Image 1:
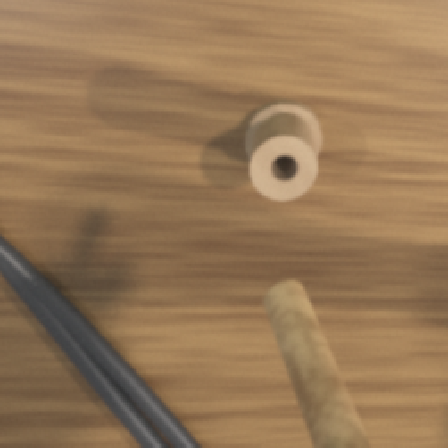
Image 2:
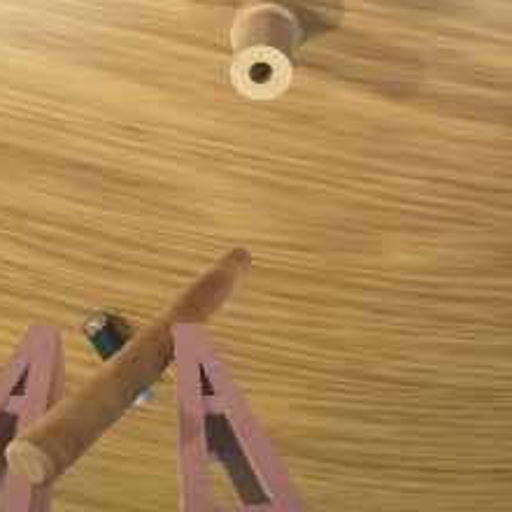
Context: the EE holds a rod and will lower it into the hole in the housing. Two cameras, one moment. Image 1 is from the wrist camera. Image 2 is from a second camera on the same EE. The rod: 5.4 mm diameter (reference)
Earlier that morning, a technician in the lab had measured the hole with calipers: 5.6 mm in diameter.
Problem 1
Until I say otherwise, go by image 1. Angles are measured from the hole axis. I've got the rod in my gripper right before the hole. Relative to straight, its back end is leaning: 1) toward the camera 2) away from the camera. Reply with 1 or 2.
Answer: 2
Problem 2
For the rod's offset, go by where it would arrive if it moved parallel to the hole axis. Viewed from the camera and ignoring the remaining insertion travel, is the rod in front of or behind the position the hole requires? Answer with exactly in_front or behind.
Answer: in_front
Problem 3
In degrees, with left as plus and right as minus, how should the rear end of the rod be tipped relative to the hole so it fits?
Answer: +16°
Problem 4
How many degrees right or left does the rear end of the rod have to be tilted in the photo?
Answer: 16° left.
